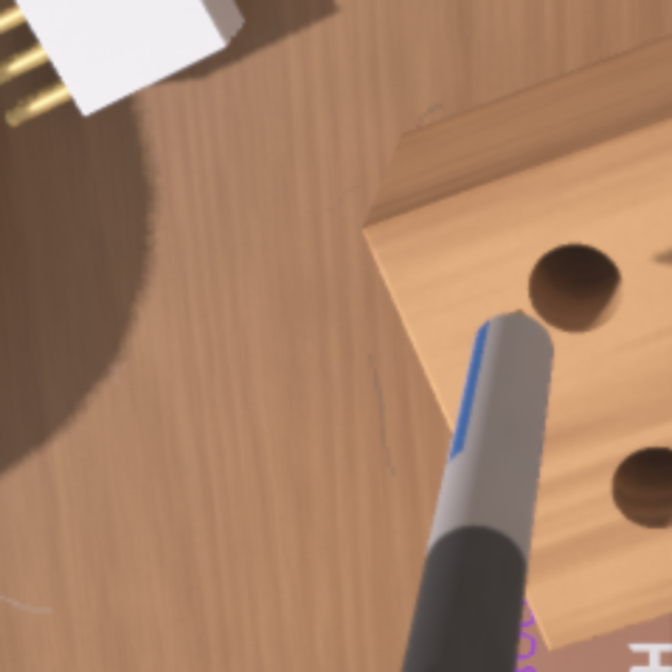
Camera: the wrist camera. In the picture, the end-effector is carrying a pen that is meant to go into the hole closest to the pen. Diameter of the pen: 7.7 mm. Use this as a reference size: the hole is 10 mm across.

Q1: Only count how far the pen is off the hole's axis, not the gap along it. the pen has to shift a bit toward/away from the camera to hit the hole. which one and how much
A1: away, 1 mm

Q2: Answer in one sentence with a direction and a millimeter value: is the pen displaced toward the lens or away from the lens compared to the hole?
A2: It is displaced 1 mm toward the lens.
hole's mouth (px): [575, 288]
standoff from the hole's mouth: 12 mm
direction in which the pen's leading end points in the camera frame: [0.04, -0.38, 0.92]
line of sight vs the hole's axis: 21°
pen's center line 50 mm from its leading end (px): [479, 551]
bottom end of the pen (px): [519, 312]

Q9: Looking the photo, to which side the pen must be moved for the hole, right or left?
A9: Right

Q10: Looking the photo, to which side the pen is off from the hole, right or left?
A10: Left
